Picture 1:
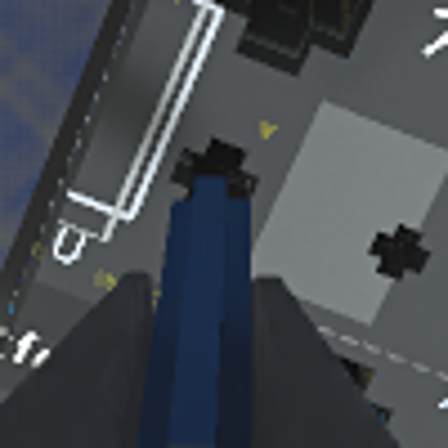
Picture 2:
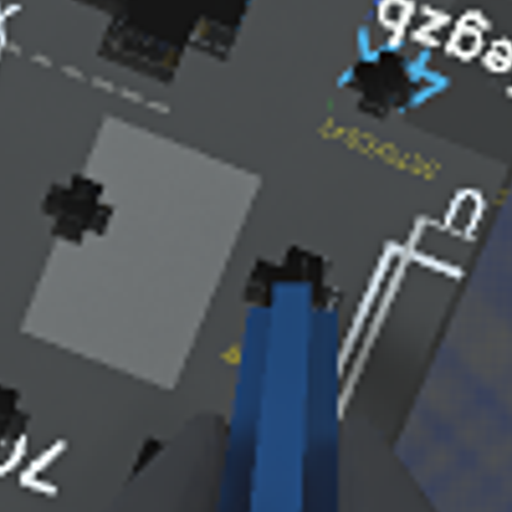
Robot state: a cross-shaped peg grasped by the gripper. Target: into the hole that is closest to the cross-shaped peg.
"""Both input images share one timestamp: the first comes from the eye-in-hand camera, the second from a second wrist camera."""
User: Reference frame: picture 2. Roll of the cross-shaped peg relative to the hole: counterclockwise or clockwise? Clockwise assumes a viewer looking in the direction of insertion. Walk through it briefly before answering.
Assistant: Across its tip, its midline runs from [248, 323] to [336, 325]
Matched to the hole, that would run from [251, 307] to [333, 340]
So it's rolled about 22° counterclockwise
Answer: counterclockwise

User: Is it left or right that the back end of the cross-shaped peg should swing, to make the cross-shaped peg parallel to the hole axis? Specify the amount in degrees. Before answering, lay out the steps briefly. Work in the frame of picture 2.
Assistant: Tip at [292, 324]
30 mm back along its center line: [281, 476]
If it were straight, that would be at [292, 450]
The difference has a component of 10.6 px left
At about 14.24 px/mm, that's 10.6 / 14.24 = 0.7 mm
Its back end leans asin(0.7 / 30) = 1° that way, so its tip points right
Answer: right, 1 degree

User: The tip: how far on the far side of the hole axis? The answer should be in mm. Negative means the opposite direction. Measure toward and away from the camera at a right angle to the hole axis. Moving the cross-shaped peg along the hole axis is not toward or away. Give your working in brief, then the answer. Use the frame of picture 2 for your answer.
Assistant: Picture 2: tip at [292, 324], hole at [293, 296]
Picture 1: tip at [210, 212], hole at [214, 179]
Let g be the gap along the axis, d the offset away from picture 2's camera, and s the offset to the right in picture 2
s ≈ -0.1 mm
In picture 2 it looks 2.5 mm out along the axis: 0.28 g + 0.96 d = 2.5
In picture 1 it looks 3.4 mm out along the axis: 0.41 g - 0.91 d + 0.1 s = 3.4
Solving: g = 8.6 mm, d = 0.1 mm
Answer: 0.1

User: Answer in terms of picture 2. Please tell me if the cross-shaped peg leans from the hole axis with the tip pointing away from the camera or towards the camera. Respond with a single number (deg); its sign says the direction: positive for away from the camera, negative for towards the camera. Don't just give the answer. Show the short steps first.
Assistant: If it were straight, the cross-shaped peg would be seen about 17° from end-on
It's seen about 21° from end-on
Its back end leans 21 - 17 = 4° away from the camera, so its tip points towards the camera
Answer: -4

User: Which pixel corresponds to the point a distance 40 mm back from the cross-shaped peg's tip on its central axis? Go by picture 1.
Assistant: [196, 413]

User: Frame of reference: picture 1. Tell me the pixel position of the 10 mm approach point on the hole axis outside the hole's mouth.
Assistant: [209, 220]

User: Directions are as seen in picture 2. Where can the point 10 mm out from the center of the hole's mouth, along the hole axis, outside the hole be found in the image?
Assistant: [293, 327]

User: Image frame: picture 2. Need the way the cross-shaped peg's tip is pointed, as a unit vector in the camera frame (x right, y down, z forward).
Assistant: [0.02, -0.22, 0.97]

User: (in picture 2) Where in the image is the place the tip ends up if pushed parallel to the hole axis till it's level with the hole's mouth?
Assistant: [292, 297]

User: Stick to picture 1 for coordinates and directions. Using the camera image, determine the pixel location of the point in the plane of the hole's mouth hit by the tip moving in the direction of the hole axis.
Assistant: [215, 178]
